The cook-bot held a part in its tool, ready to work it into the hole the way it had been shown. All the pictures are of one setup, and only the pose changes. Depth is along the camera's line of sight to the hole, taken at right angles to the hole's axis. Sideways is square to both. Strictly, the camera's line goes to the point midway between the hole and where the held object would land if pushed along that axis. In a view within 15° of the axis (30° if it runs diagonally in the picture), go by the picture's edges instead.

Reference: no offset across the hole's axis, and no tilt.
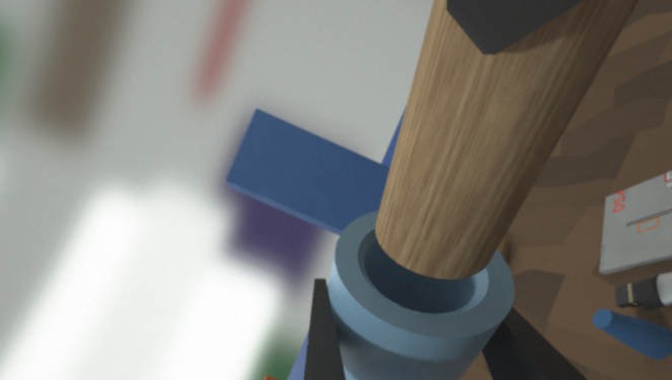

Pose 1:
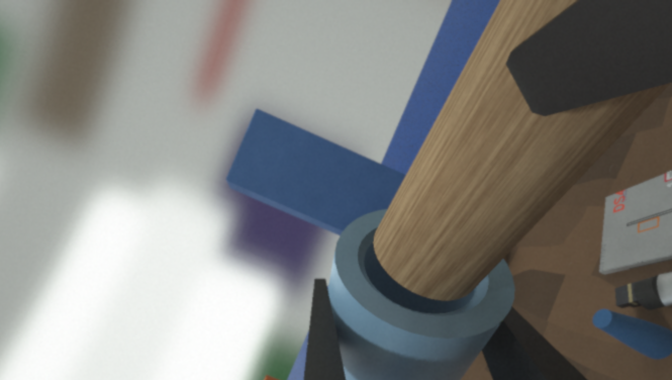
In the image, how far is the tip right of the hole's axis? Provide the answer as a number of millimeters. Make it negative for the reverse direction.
0
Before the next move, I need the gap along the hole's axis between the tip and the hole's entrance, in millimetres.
3 mm

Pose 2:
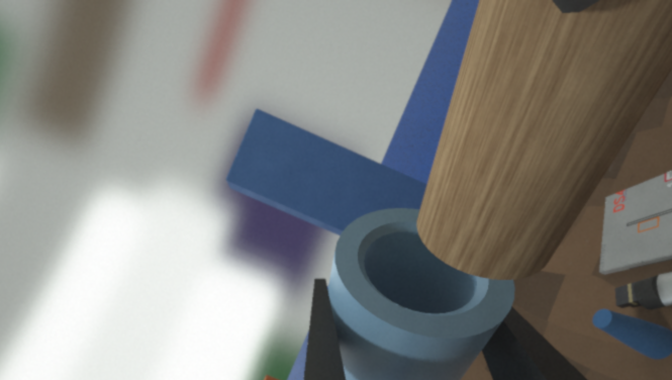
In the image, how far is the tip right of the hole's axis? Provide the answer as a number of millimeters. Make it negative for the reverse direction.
9
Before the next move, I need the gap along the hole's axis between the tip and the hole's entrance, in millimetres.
16 mm

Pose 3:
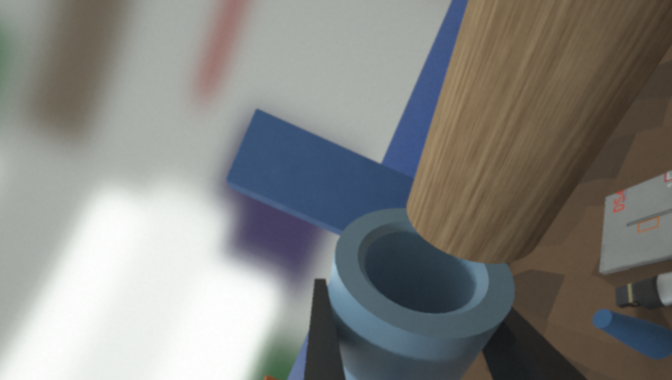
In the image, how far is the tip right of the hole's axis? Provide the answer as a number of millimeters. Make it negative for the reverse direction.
6
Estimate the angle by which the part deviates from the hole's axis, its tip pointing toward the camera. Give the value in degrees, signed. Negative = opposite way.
-2.2
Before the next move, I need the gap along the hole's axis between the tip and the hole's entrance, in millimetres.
19 mm

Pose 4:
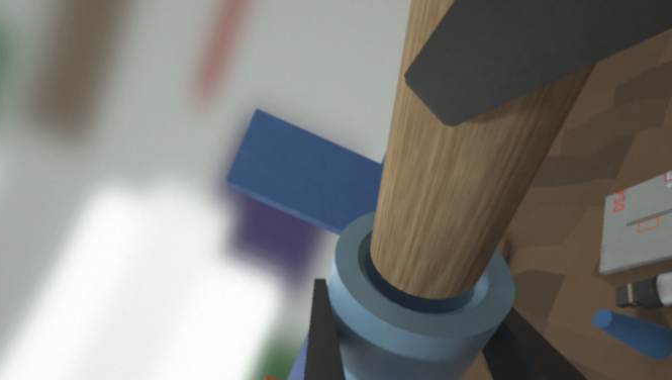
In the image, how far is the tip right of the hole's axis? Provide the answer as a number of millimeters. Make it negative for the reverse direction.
0
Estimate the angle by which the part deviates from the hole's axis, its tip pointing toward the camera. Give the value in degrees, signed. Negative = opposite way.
-7.5
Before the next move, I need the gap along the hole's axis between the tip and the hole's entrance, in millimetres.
4 mm

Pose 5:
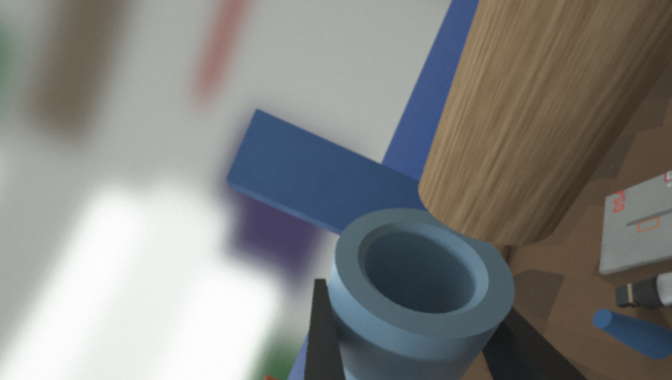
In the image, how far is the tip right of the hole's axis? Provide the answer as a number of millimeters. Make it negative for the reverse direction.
7
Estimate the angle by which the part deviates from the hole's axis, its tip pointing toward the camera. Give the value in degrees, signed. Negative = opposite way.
0.0
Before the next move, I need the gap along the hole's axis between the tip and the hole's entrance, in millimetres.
24 mm

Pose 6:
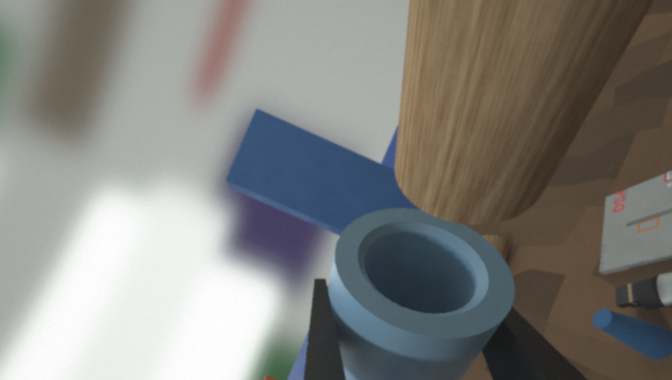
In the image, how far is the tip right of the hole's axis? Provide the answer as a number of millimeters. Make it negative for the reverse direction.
1
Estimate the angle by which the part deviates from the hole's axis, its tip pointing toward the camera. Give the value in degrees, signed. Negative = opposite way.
-17.2
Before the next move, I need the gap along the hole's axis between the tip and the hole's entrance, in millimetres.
32 mm

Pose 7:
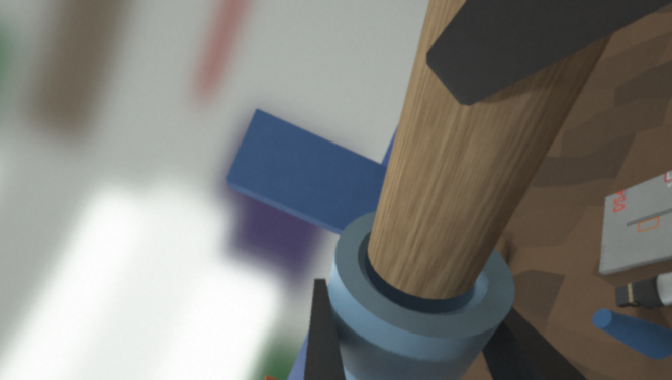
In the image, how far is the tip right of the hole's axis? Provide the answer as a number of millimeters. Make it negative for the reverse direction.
-1
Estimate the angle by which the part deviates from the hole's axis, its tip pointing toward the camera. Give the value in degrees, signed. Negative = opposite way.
0.0
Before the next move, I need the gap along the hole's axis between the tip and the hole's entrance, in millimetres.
2 mm
